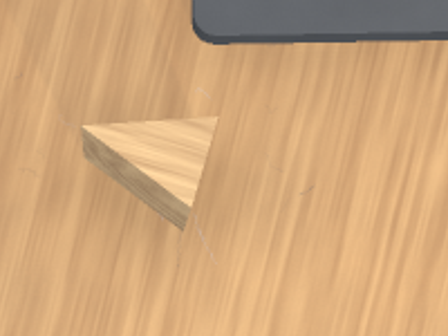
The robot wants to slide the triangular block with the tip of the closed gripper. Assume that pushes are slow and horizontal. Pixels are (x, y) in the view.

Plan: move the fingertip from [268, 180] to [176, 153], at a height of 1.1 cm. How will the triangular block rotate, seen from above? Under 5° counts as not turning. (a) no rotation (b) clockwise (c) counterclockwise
c
